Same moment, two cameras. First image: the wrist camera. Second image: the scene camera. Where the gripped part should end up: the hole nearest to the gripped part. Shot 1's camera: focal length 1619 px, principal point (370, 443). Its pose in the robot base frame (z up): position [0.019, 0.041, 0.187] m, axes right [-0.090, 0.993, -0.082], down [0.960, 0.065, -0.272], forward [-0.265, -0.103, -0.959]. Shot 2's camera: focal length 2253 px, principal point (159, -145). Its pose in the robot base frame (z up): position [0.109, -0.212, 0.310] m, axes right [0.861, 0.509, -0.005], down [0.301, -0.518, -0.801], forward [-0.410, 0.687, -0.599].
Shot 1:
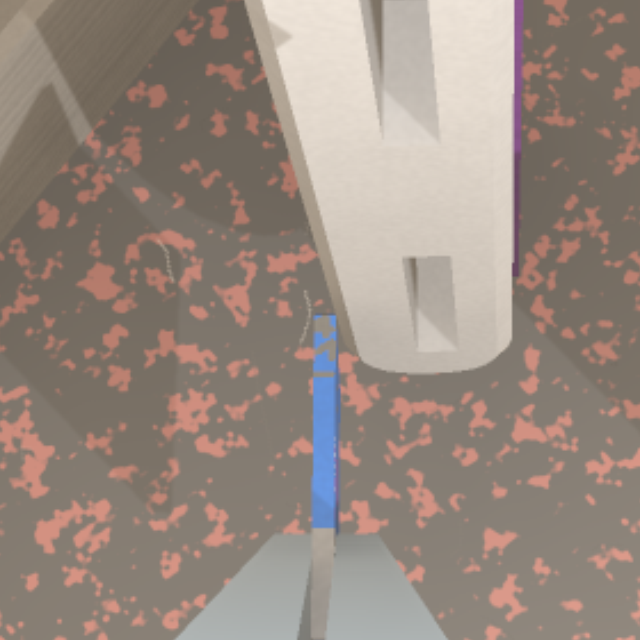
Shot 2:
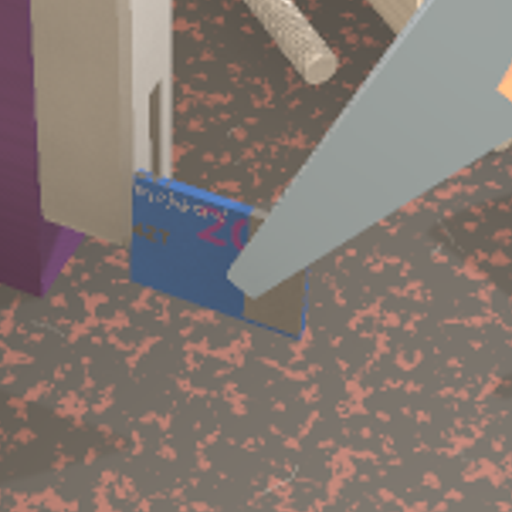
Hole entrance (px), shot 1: (432, 307)
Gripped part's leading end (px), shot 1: (328, 353)
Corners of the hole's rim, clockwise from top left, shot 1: (401, 257), (450, 255), (459, 350), (417, 352)
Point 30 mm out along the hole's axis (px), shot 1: (436, 608)
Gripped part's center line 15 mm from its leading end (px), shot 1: (327, 492)
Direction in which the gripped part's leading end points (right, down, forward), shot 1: [0.00, -0.96, 0.27]
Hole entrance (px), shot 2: (155, 142)
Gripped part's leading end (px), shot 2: (133, 225)
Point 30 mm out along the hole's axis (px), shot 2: (316, 194)
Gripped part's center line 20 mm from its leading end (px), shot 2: (240, 262)
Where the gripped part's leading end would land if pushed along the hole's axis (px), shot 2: (127, 223)
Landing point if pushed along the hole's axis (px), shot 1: (328, 342)
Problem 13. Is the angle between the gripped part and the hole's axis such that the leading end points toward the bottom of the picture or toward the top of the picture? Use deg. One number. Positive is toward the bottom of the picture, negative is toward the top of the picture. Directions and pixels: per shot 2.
0.0
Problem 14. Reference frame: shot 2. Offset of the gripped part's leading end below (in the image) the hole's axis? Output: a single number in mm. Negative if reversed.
+14.7
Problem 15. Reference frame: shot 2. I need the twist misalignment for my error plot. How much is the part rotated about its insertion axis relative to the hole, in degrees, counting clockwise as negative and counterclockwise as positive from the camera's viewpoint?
-4.7°
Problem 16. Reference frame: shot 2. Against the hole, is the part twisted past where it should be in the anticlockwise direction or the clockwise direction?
clockwise
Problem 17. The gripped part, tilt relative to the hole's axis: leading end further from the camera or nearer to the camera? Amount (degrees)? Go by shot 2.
0.0°
